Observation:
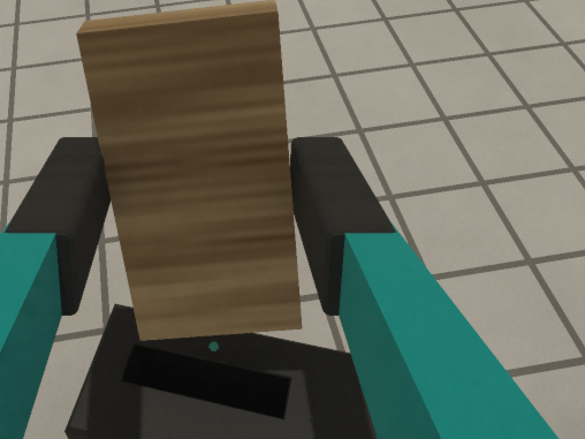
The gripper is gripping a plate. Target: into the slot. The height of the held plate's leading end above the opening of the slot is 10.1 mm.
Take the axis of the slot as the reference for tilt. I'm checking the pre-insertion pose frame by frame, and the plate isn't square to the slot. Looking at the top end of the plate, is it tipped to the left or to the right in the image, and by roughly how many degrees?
To the left, about 3°
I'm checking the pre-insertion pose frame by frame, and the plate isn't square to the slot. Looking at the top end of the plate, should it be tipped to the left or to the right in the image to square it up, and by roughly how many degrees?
To the right, about 3°
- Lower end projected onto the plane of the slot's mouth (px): (222, 348)
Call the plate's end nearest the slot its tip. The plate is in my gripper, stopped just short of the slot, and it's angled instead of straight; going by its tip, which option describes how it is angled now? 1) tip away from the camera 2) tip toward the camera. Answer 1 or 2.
2
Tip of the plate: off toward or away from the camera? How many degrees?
Toward, 20°
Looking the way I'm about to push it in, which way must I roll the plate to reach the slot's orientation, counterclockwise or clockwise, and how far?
Clockwise, 14°.
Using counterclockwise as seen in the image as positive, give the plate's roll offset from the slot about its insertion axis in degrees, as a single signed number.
14
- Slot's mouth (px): (205, 379)
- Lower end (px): (220, 323)
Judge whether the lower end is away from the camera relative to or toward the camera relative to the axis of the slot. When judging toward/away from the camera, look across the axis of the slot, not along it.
Away
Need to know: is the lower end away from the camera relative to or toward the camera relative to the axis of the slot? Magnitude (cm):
Away, 0.66 cm
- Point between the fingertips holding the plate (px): (200, 169)
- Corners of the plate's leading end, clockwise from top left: (144, 318), (299, 306), (302, 329), (140, 341)
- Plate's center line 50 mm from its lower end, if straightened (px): (211, 155)
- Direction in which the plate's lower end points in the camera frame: [0.12, 0.90, 0.43]
